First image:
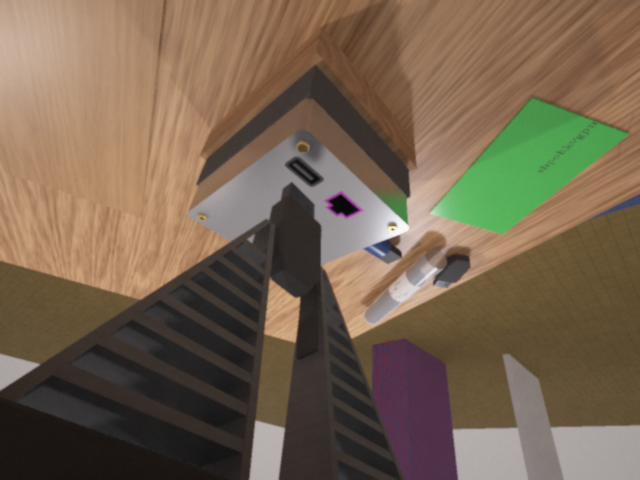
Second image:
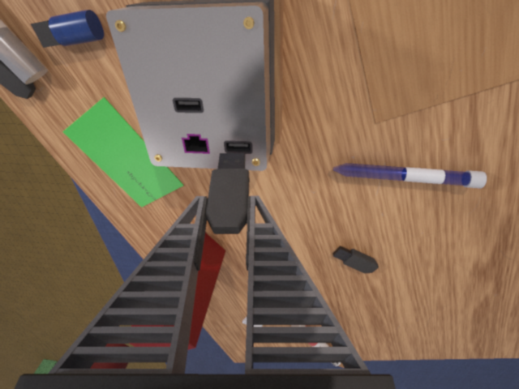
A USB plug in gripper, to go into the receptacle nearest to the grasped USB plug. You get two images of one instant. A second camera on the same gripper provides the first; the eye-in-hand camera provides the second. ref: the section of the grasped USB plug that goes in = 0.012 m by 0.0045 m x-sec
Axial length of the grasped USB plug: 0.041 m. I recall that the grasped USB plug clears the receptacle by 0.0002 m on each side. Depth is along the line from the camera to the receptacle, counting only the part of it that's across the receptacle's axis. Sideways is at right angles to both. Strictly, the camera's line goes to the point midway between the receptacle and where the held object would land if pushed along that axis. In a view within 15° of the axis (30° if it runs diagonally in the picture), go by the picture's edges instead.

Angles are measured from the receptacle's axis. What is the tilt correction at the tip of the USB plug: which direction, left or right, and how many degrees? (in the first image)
Right, 2°

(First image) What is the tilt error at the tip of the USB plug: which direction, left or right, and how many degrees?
Left, 2°

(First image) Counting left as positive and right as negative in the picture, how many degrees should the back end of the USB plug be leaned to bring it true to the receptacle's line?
2°

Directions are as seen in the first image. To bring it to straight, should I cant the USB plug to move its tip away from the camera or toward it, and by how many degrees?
Tip toward the camera, 15°

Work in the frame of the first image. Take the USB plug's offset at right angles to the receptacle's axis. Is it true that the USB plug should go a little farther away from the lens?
No
